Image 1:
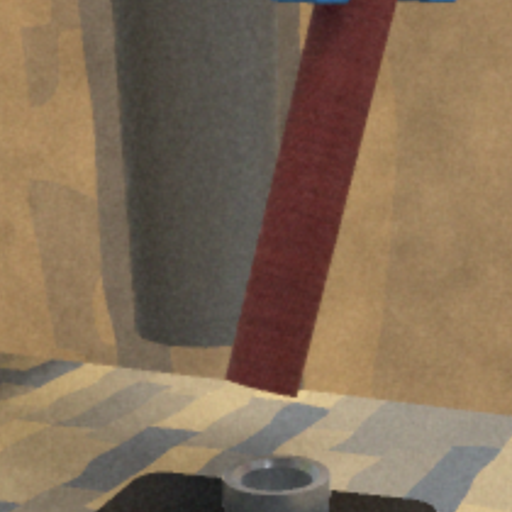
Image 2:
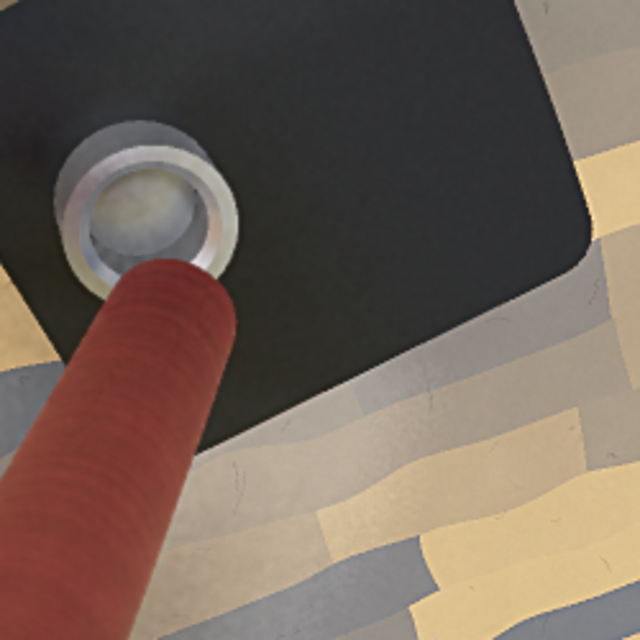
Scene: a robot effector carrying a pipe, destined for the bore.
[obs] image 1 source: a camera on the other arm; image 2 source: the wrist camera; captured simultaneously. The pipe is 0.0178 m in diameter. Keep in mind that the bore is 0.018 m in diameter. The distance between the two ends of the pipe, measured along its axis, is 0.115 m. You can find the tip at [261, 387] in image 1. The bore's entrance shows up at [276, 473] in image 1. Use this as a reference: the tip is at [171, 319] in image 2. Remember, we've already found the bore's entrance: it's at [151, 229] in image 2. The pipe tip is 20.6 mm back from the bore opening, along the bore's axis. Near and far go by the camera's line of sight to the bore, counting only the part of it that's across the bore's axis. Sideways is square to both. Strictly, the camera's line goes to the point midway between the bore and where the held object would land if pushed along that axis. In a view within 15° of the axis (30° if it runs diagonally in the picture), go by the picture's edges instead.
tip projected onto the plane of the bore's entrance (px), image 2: [147, 262]
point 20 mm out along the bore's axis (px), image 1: [274, 395]
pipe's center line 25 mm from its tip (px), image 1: [286, 282]
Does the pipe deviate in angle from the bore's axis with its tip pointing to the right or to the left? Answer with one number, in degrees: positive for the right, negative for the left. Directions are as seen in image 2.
18
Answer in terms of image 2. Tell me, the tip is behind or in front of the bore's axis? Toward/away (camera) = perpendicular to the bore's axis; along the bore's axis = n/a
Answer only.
behind
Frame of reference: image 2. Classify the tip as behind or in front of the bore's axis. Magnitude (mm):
4.6 mm behind
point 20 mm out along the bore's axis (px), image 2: [174, 282]
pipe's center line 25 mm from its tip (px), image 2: [133, 402]
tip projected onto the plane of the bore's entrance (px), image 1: [263, 467]
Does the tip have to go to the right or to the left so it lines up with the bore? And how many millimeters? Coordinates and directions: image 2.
2.4 mm right
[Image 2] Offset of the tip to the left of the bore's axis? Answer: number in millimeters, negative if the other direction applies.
2.4
